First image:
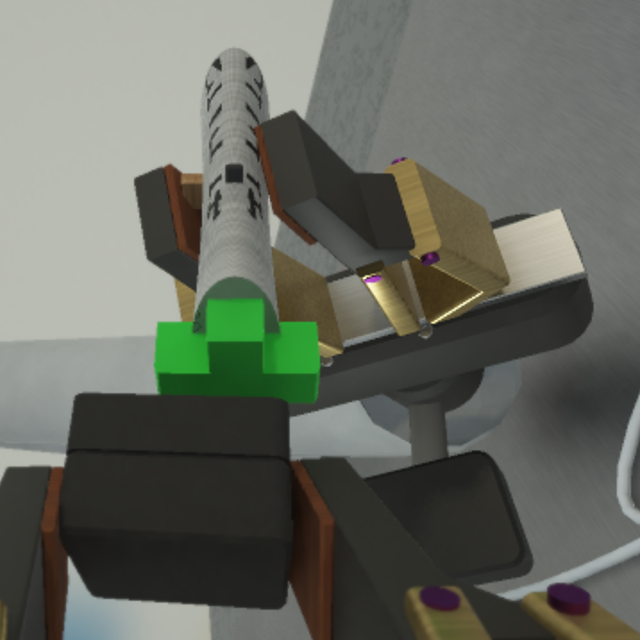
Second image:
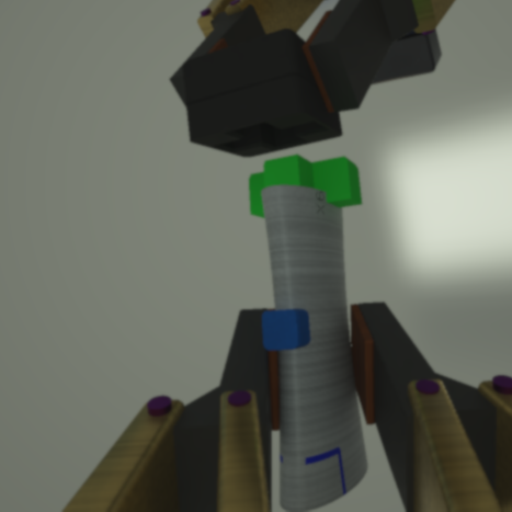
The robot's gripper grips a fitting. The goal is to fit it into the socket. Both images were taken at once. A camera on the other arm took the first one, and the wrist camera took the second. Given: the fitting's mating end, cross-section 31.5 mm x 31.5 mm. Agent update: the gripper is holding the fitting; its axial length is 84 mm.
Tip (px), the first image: (236, 388)
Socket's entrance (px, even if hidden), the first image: (185, 442)
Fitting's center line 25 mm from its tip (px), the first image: (235, 291)
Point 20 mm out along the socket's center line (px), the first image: (190, 350)
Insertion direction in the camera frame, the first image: [-0.10, 0.80, -0.59]
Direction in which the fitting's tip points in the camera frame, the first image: [-0.09, 0.74, -0.67]
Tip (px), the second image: (302, 169)
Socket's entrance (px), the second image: (270, 138)
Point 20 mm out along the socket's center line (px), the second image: (278, 201)
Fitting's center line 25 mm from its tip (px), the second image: (309, 252)
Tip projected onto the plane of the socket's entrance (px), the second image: (297, 131)
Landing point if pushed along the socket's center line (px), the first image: (235, 444)
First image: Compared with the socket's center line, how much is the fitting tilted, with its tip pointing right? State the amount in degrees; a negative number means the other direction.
0.9
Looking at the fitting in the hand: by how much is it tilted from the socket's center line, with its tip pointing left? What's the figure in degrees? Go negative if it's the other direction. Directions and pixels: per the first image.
-0.9
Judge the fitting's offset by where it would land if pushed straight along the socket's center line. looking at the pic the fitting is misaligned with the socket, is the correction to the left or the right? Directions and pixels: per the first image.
to the left
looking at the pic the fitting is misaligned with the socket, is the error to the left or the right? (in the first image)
to the right
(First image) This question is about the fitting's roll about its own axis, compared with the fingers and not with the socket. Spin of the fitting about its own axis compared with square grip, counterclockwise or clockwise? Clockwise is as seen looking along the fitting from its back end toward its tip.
Counterclockwise
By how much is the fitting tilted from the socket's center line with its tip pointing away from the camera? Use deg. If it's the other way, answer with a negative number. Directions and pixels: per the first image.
-6.0
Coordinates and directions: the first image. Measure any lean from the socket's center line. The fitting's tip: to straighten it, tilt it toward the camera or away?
Away, by 6.0°.
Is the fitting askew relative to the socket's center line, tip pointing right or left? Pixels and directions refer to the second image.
Right
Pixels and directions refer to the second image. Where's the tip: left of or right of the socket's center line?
Right
